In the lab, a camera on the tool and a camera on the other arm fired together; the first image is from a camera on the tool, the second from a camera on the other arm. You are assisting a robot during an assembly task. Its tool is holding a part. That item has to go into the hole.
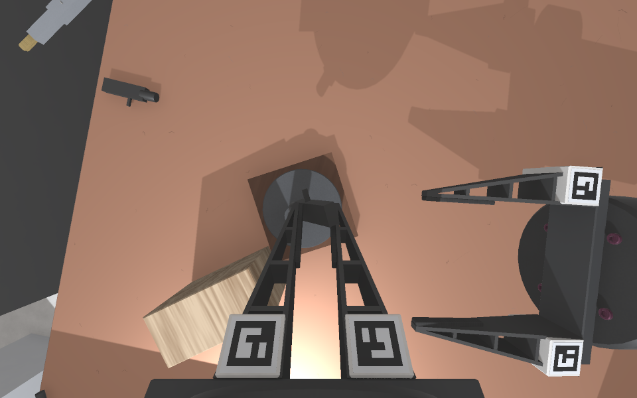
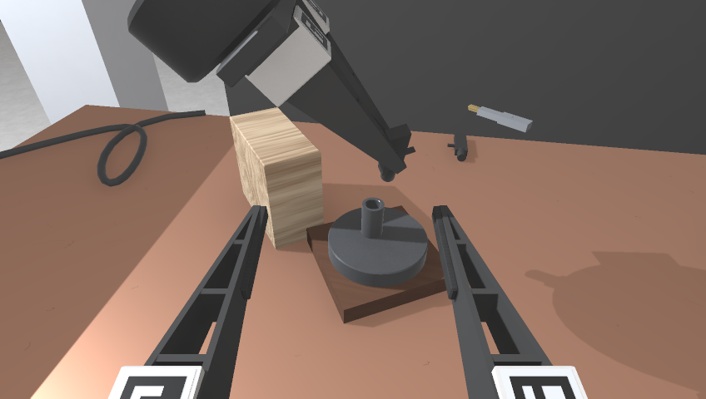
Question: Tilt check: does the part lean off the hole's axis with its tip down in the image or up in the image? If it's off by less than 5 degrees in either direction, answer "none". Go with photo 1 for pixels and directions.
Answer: none

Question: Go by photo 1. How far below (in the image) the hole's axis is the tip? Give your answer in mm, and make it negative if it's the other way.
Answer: -6

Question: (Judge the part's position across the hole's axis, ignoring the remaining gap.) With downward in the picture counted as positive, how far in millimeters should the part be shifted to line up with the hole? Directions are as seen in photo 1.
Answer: +6 mm

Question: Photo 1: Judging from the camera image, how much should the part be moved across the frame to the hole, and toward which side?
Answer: 2 mm toward the left

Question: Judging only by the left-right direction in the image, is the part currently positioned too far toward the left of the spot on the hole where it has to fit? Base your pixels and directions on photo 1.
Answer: No

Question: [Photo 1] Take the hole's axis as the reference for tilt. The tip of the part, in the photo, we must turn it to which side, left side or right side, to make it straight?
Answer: right

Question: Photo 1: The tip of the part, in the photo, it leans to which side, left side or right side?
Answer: left
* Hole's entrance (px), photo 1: (294, 215)
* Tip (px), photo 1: (294, 208)
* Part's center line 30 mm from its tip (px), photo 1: (320, 212)
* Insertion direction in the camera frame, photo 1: [0.00, -0.03, 1.00]
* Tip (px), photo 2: (387, 175)
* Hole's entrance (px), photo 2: (373, 204)
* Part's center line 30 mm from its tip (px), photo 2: (395, 144)
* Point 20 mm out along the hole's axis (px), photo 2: (375, 173)
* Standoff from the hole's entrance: 19 mm
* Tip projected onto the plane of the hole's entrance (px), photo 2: (385, 205)
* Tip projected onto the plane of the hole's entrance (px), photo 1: (297, 206)
